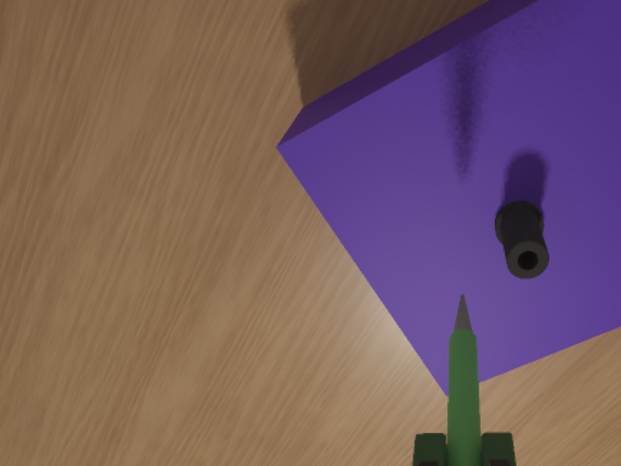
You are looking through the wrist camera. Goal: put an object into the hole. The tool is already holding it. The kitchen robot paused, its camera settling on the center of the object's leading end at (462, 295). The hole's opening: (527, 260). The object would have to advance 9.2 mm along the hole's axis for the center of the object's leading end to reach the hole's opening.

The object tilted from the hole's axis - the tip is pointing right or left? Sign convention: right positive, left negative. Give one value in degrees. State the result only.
+1
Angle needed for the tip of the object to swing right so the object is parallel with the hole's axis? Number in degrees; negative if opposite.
-1
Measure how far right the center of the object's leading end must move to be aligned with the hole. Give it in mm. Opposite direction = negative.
+24.8
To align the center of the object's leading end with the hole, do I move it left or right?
Right
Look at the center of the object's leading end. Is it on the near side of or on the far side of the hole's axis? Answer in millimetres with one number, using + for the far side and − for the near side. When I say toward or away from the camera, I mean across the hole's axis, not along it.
+4.4
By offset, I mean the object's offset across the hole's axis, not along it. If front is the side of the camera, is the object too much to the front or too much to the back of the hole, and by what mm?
Too much to the back, 4.4 mm.
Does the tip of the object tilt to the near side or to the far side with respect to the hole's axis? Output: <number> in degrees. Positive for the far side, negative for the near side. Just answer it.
+1
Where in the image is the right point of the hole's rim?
(538, 258)
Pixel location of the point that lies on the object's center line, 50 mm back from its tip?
(463, 384)
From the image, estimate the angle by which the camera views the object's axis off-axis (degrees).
30°
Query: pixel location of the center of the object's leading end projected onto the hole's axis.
(531, 273)
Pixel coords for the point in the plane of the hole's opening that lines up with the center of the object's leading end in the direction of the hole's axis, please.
(461, 282)
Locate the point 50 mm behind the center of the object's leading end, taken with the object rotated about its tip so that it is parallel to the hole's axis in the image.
(468, 386)
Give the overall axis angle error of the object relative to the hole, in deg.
2°
